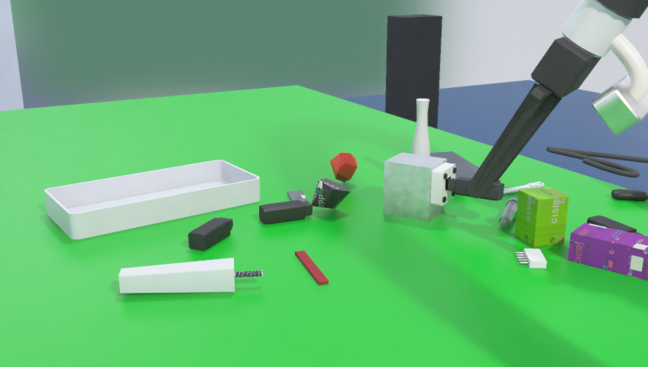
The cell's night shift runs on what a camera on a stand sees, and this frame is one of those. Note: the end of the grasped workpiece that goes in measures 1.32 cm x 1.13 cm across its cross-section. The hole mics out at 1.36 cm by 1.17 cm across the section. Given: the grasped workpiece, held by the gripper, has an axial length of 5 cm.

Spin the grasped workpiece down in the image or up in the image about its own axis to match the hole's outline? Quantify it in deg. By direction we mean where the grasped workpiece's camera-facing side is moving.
Hard to tell from this view: probably between 1° down and 35° down. A closer look or another angle would help.
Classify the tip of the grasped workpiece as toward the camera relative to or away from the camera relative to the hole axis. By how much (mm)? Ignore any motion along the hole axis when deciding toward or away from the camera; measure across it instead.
Unclear from this view: probably between 1 mm toward and 11 mm away. I'd look again from closer, or from another side.
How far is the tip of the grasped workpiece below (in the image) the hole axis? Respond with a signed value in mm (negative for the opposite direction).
0
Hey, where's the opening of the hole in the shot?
x=447, y=183
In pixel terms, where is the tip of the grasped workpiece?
x=450, y=184
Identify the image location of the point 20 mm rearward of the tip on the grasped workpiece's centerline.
x=470, y=187
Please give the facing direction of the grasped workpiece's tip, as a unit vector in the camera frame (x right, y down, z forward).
[-0.85, -0.14, 0.50]
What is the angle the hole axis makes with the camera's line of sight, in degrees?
70°
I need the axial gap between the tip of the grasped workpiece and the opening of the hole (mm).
2 mm
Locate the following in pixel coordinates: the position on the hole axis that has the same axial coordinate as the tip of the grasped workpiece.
x=449, y=184
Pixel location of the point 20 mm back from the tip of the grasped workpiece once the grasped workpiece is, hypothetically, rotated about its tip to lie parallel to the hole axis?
x=470, y=187
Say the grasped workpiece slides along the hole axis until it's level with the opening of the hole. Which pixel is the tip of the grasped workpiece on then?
x=448, y=184
